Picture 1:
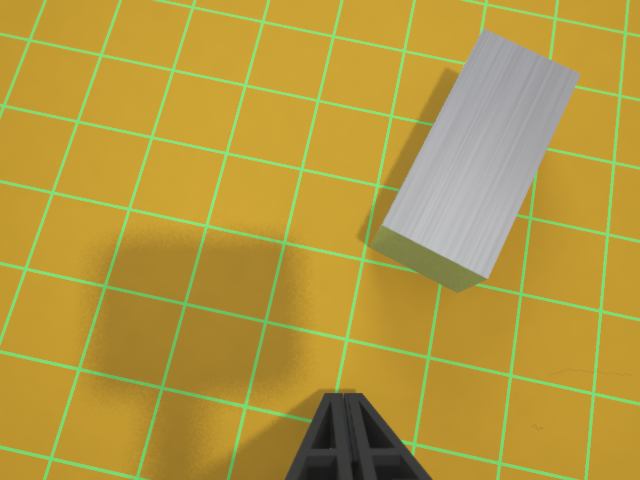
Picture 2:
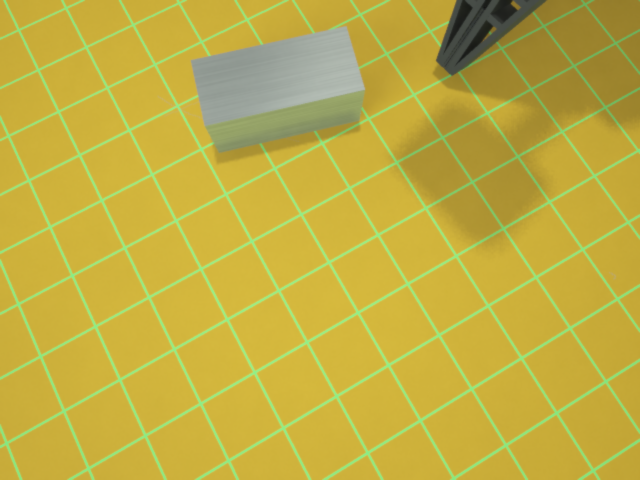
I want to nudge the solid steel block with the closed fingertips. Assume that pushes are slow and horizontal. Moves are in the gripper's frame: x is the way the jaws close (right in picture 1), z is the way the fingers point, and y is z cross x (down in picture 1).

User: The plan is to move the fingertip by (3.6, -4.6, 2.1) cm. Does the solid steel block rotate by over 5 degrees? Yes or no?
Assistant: Yes

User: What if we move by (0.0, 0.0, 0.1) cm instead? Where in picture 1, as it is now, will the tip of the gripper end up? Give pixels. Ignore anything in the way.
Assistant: (341, 413)

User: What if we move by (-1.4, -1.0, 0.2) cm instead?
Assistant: (290, 378)

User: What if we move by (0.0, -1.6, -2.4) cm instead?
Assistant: (352, 403)
